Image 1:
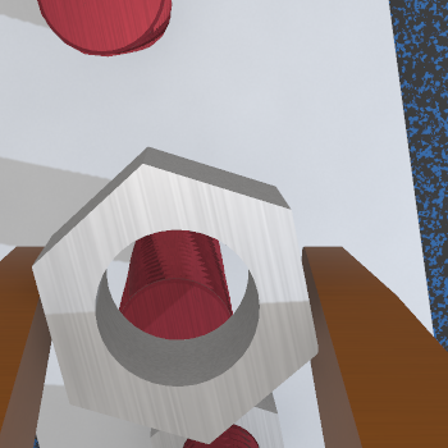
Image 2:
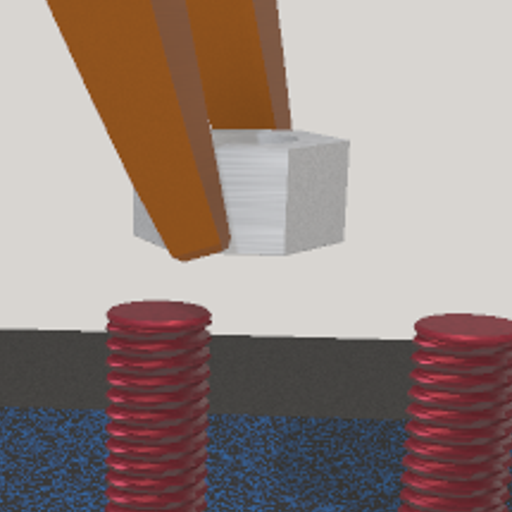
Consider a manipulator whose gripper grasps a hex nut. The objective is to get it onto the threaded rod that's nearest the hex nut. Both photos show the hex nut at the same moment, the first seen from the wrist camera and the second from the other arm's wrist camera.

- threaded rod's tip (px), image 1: [175, 336]
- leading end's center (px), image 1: [177, 273]
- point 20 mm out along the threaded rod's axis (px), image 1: [175, 376]
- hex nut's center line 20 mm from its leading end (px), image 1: [177, 309]
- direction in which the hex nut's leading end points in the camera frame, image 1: [0.00, -0.25, 0.97]
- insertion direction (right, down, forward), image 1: [0.00, -0.25, 0.97]
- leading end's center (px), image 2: [237, 238]
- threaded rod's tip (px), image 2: [158, 310]
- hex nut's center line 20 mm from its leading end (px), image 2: [240, 140]
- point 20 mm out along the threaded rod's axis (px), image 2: [160, 217]
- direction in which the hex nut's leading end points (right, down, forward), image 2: [0.00, 0.93, 0.36]
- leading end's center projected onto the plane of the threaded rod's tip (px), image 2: [234, 317]
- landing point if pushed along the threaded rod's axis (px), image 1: [177, 249]
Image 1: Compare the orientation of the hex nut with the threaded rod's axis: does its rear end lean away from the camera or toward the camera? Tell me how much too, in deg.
0 degrees
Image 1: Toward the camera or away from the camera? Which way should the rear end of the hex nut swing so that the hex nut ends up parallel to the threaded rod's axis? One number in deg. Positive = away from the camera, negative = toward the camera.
0
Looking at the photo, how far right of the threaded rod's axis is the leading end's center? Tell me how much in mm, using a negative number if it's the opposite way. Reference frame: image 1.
0.3
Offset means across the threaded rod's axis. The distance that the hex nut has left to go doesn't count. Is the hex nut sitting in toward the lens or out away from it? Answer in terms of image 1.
in
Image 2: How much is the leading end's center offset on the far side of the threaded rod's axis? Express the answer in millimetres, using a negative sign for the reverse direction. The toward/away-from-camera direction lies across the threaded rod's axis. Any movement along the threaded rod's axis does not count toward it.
-6.2
